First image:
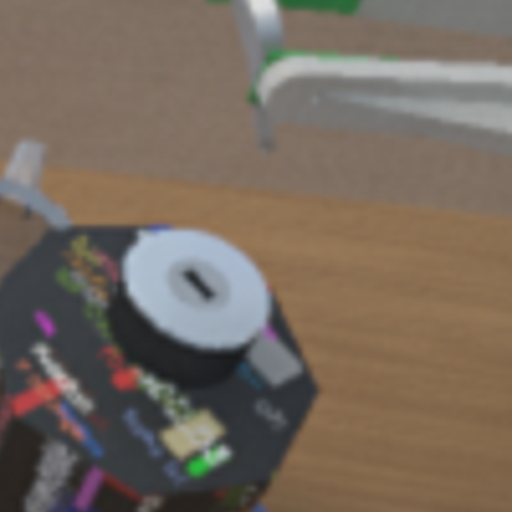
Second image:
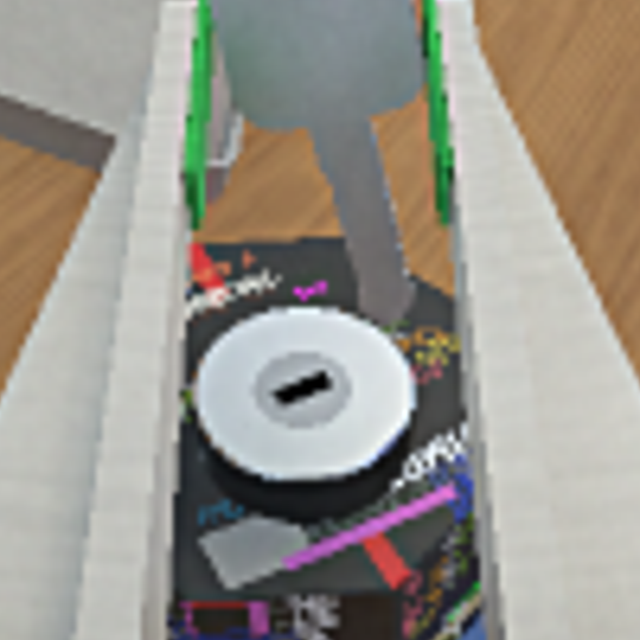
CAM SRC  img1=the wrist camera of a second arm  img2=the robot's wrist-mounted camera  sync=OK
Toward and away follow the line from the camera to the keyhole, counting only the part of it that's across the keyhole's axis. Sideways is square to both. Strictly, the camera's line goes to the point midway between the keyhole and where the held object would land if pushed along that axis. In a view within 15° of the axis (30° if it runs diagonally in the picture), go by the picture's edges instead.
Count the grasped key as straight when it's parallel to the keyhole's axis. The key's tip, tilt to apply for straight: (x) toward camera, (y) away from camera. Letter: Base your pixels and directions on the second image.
y
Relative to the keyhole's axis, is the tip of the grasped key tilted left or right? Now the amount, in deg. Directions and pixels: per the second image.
Right, 11°
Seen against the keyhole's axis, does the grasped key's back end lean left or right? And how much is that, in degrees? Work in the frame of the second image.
Left, 11°
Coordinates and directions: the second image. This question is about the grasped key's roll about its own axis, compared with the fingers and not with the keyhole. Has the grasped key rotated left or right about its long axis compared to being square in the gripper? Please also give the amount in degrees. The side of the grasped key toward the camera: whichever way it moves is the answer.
Hard to tell from this view: probably between 10° left and 26° right. A closer look or another angle would help.
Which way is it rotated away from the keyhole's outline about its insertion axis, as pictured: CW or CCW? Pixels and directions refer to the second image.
CW
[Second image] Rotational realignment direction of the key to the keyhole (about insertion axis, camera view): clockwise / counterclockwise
counterclockwise
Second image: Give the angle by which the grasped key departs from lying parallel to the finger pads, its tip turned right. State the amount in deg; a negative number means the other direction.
11
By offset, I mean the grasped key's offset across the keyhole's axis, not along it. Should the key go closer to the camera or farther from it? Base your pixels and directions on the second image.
Farther
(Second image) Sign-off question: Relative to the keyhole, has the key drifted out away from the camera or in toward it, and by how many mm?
In toward the camera, 7.1 mm
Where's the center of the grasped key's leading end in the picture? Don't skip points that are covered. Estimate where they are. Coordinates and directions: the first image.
[265, 146]
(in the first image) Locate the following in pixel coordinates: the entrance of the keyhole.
[198, 284]
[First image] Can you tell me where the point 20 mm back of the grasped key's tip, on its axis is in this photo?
[261, 87]
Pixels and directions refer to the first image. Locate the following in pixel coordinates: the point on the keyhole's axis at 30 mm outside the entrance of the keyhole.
[254, 176]
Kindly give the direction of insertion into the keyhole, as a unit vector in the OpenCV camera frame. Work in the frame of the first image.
[-0.25, 0.68, 0.69]
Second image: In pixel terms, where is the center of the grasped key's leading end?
[389, 321]
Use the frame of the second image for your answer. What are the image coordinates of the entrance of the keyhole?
[302, 389]
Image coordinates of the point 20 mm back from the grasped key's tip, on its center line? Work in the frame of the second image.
[353, 178]
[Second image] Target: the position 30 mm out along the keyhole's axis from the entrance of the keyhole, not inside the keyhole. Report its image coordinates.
[295, 265]
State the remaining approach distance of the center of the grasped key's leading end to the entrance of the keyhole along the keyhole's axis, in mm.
27.3 mm
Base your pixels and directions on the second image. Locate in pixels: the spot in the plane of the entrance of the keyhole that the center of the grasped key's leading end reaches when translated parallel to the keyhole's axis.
[387, 429]
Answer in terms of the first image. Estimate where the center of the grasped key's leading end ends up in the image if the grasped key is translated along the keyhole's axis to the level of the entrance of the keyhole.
[216, 242]
